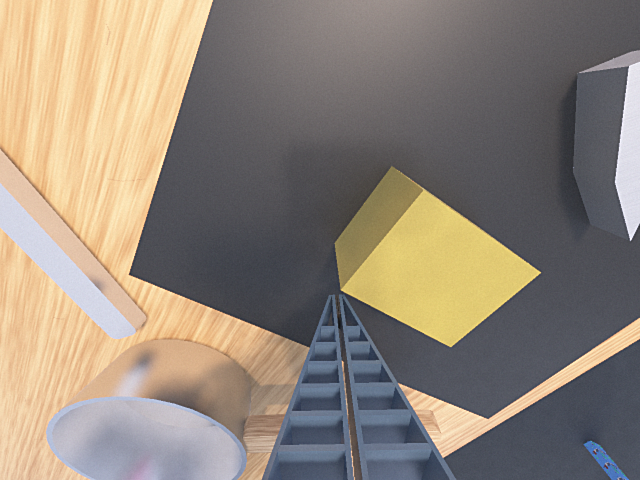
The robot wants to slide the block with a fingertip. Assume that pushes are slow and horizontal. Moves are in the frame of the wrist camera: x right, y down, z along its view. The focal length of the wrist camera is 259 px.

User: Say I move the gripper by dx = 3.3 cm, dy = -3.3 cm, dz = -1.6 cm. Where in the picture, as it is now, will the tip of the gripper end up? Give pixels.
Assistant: (404, 244)

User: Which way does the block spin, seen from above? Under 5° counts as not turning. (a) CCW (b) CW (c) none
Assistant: b

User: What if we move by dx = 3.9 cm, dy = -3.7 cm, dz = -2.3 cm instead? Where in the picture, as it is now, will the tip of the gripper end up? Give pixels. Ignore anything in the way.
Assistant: (419, 237)

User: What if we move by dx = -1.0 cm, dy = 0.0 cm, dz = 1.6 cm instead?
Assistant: (318, 296)

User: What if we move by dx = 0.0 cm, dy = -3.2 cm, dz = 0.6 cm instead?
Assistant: (335, 247)
